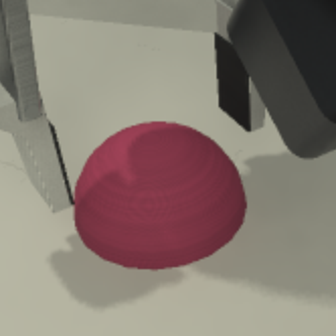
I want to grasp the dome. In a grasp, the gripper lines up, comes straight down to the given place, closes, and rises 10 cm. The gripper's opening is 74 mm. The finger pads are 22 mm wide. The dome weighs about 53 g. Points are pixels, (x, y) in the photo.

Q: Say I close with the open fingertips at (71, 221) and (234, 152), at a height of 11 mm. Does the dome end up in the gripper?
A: Yes
